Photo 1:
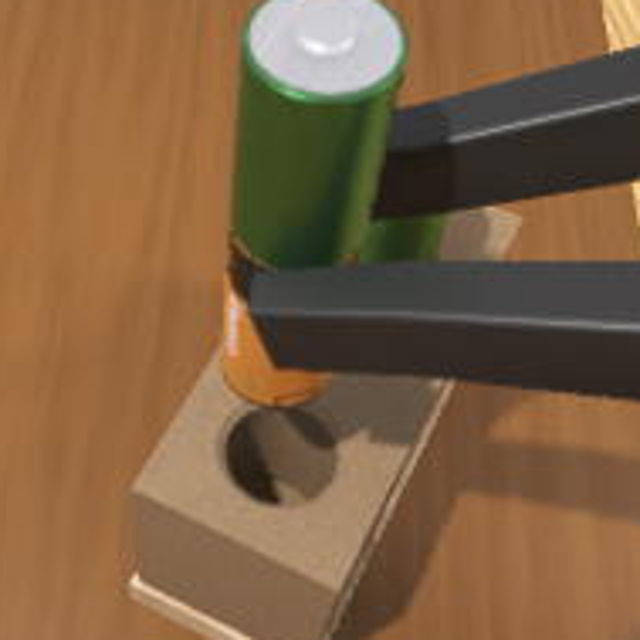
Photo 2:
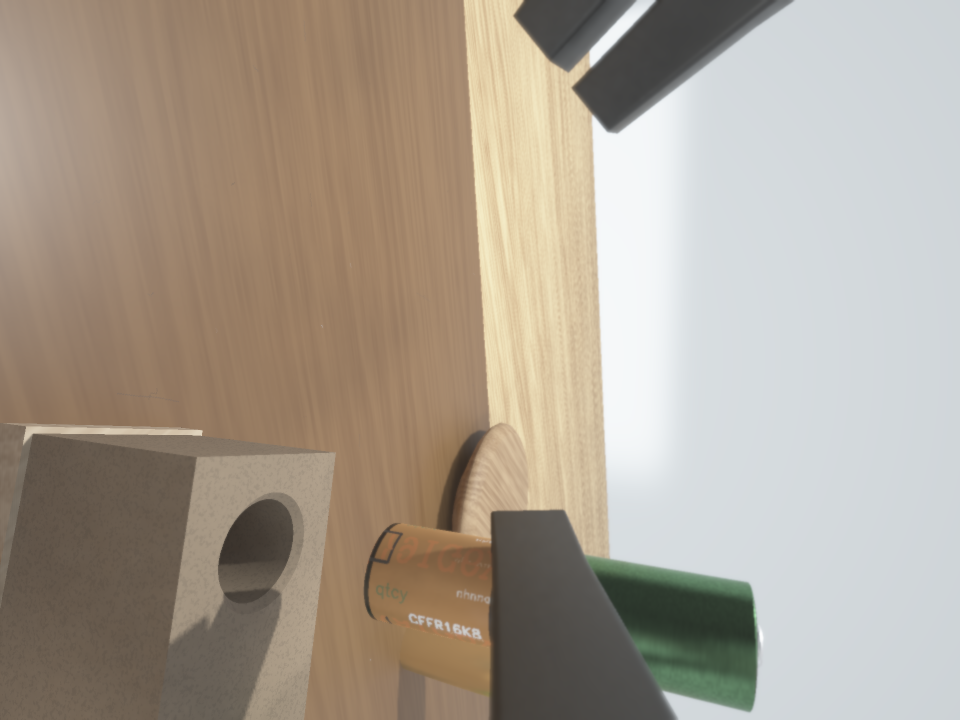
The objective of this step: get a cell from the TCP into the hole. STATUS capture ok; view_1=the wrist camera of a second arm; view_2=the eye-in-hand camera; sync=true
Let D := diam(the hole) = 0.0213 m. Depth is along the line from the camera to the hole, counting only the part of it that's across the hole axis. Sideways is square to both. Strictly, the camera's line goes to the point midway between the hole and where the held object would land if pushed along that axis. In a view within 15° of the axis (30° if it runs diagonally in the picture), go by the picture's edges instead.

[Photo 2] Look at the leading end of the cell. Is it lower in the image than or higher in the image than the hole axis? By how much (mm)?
Higher, 1.5 mm
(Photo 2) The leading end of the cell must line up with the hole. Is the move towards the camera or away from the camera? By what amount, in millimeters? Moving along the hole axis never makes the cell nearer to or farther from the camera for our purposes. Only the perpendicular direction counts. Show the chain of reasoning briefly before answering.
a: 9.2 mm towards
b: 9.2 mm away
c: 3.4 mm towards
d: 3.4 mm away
Photo 2: tip at (387, 569), hole at (265, 551)
Photo 1: tip at (276, 362), hole at (282, 449)
Let g be the gap along the axis, d the offset away from photo 2's camera, and s the offset downward in photo 2
s ≈ -1.5 mm
In photo 2 it looks 23.6 mm out along the axis: 0.77 g + 0.64 d = 23.6
In photo 1 it looks -3.7 mm across the axis (right is positive): -0.83 d + 0.56 s = -3.7
Solving: g = 27.8 mm, d = 3.4 mm
Answer: c
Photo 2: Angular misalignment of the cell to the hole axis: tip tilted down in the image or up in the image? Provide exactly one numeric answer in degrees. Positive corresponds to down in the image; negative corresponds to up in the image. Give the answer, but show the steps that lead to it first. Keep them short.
Tip at (387, 569)
50 mm back along its center line: (650, 624)
If it were straight, that would be at (649, 625)
The difference has a component of 1.3 px up in the image
At about 6.62 px/mm, that's 1.3 / 6.62 = 0.2 mm
Its back end leans asin(0.2 / 50) = 0° that way
Answer: 0
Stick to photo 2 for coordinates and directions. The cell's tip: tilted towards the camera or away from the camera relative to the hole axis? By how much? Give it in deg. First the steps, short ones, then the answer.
If it were straight, the cell would be seen about 62° from end-on
It's seen about 63° from end-on
Its back end leans 63 - 62 = 1° away from the camera, so its tip points towards the camera
Answer: Towards, 1 degree
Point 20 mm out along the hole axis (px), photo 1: (293, 394)
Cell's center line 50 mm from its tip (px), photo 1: (310, 138)
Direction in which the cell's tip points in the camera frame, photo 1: [0.00, 0.48, 0.88]
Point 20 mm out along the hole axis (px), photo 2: (344, 568)
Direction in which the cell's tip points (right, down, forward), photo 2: [-0.93, -0.04, 0.36]
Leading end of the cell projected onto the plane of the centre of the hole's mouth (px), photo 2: (277, 546)
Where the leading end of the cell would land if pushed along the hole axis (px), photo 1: (263, 442)
